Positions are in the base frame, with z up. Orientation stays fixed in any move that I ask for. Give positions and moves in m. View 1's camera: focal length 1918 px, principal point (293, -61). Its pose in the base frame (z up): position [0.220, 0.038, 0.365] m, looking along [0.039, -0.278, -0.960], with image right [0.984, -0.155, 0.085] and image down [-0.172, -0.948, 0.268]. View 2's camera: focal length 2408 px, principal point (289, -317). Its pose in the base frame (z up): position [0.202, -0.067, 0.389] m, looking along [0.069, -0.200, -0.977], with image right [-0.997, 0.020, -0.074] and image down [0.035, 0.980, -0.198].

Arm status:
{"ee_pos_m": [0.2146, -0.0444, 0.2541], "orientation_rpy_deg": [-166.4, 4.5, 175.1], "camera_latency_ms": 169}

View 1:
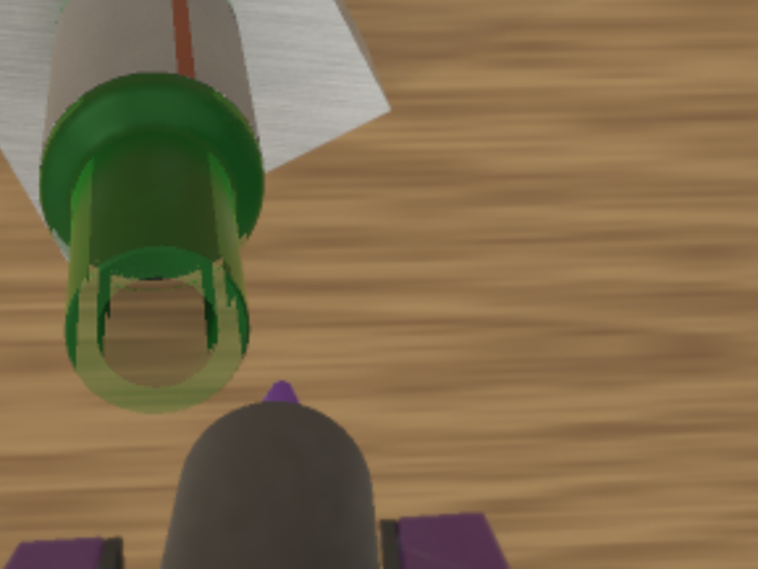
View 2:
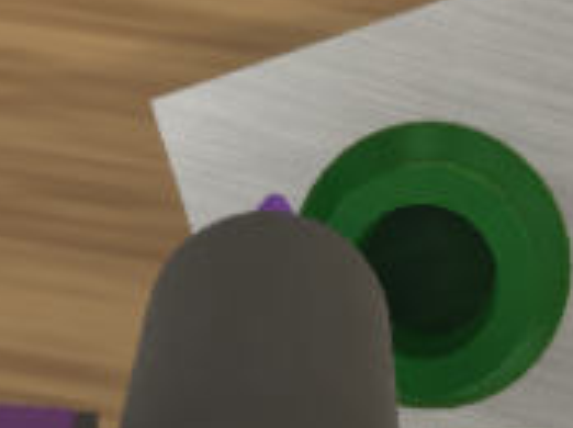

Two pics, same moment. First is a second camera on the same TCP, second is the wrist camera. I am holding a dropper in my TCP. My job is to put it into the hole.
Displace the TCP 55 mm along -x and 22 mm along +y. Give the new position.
[0.1596, -0.0224, 0.2541]
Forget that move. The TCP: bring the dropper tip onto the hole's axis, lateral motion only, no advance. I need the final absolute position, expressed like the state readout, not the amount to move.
[0.2025, -0.0379, 0.2541]
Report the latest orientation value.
[-166.4, 4.5, 175.1]
